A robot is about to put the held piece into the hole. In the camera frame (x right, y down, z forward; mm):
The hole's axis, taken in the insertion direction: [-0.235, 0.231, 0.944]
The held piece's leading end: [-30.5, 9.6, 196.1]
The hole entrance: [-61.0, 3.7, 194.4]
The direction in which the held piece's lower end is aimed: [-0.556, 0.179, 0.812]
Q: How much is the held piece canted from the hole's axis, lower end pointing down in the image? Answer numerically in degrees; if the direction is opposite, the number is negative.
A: -1
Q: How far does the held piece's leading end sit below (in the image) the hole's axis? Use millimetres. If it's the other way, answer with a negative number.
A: 5.3
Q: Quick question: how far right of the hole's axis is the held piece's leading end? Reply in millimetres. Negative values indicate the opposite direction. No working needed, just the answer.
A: 30.3
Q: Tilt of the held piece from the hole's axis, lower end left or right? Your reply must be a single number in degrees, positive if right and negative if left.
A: -20
